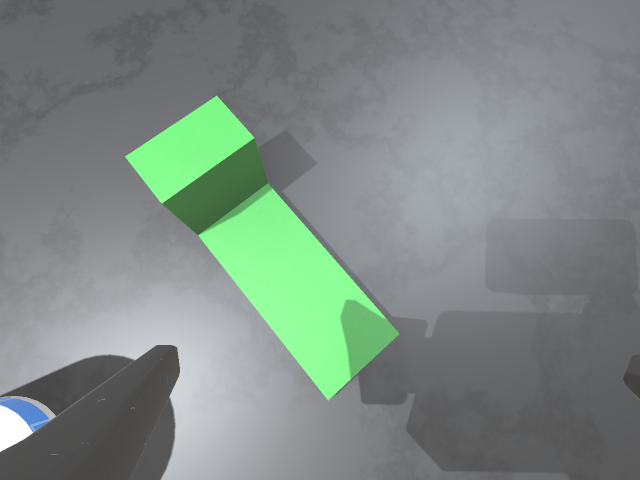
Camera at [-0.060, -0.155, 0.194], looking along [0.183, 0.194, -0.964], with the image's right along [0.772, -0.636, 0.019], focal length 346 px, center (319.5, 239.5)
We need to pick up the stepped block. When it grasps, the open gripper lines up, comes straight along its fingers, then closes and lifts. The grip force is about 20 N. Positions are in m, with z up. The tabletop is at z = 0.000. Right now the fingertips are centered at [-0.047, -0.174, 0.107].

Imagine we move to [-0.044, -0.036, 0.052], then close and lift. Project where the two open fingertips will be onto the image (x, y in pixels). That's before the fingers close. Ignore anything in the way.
[63, 107] and [294, 113]

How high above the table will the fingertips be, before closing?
0.052 m

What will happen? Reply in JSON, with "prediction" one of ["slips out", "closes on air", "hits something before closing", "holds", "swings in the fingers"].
{"prediction": "slips out"}
